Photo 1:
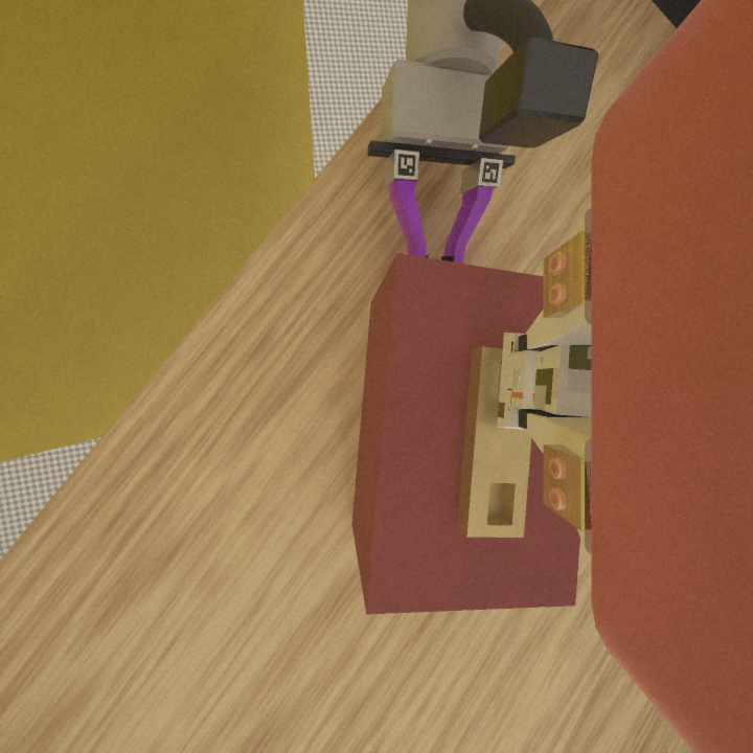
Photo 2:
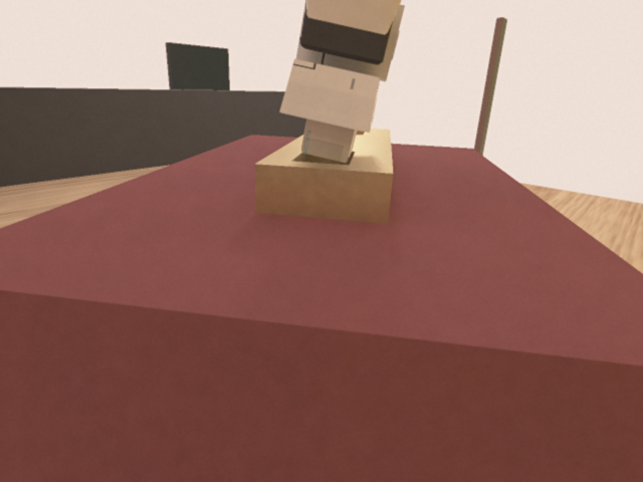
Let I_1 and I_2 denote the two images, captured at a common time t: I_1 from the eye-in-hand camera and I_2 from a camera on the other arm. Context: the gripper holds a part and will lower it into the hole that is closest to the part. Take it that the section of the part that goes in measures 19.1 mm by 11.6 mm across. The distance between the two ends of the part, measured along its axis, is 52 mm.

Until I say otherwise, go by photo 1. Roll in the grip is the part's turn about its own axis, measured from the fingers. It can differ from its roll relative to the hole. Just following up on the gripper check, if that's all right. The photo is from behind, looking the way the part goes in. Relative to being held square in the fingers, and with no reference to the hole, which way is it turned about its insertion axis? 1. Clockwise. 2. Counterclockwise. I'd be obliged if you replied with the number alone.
1
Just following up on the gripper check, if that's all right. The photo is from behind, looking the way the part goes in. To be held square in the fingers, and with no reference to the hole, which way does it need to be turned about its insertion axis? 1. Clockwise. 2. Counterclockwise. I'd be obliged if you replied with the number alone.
2
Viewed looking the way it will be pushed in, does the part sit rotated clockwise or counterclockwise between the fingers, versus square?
clockwise
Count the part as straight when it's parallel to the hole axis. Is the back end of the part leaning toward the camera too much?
Yes
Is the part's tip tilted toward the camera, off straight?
No.
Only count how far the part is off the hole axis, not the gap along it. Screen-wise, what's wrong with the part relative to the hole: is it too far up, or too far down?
It's too far up on the screen.
